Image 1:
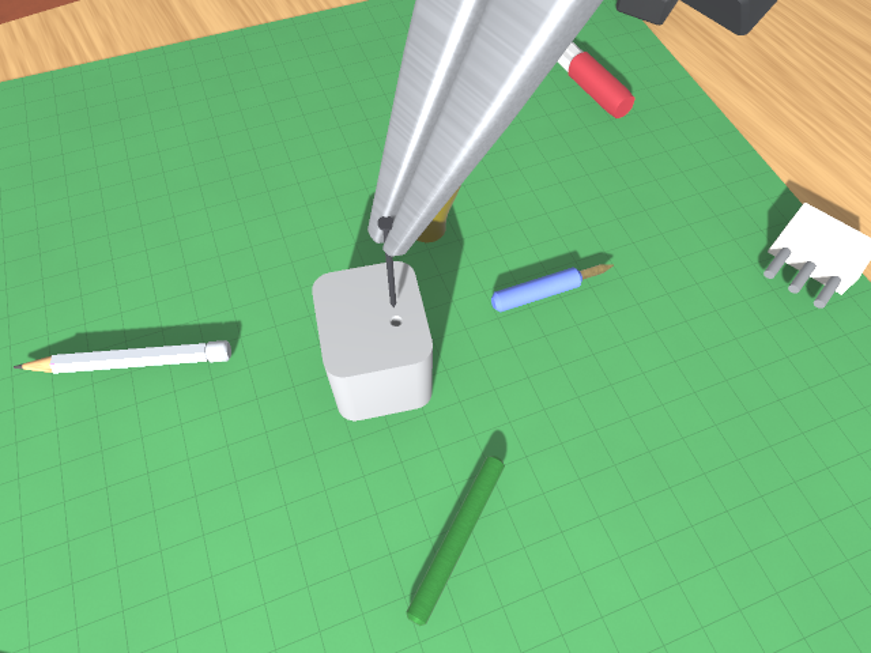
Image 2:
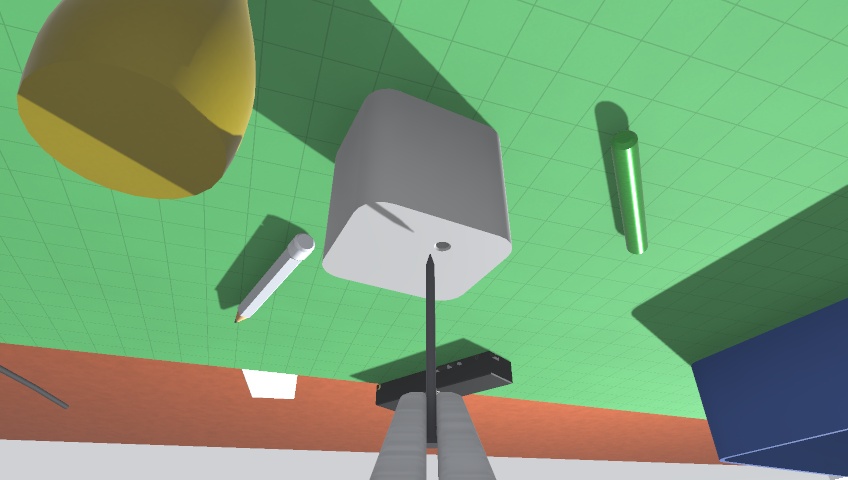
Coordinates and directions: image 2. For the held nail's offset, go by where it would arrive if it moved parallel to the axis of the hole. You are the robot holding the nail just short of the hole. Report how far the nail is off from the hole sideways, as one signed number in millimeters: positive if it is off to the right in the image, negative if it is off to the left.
-3.3 mm
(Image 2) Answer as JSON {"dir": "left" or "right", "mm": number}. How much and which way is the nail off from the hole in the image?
{"dir": "left", "mm": 3.3}
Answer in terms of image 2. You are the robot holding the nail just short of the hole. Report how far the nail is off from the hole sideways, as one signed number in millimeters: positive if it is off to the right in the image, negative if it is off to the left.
-3.3 mm
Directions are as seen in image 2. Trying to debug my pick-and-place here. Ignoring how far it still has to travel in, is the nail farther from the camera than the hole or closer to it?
Closer
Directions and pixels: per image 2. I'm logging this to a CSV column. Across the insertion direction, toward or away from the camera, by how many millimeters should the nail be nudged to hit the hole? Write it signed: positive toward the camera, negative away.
-1.8
